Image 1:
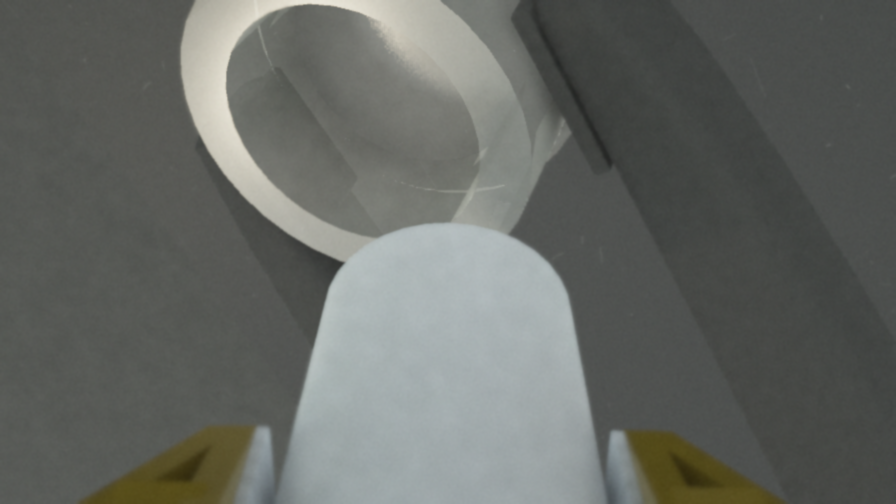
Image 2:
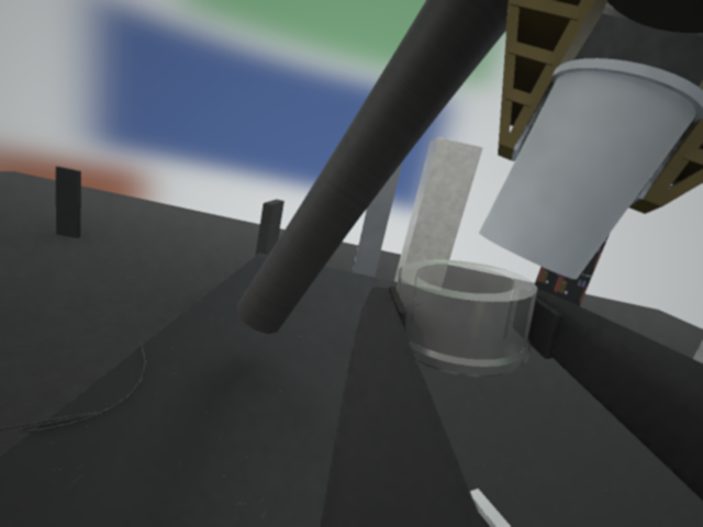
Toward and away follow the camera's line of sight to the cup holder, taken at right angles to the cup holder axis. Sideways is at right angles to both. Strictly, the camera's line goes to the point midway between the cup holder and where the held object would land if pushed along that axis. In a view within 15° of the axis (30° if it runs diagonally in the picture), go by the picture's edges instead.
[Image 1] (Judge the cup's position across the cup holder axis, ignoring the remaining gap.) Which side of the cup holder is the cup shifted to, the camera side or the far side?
The far side, 4.1 mm.
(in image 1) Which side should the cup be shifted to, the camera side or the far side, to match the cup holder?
The camera side, 4.1 mm.
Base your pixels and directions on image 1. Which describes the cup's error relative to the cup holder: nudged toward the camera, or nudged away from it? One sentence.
It's nudged away from the camera.
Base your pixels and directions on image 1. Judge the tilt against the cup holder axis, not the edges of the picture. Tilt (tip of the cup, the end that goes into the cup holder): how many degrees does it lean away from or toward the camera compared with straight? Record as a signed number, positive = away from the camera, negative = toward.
15°
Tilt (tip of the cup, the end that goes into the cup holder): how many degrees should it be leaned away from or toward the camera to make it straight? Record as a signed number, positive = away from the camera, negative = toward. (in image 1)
-15°
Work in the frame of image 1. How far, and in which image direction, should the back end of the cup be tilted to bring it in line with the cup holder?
14° to the left
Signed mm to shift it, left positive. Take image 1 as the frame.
22.1 mm
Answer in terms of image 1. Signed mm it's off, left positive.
-22.1 mm
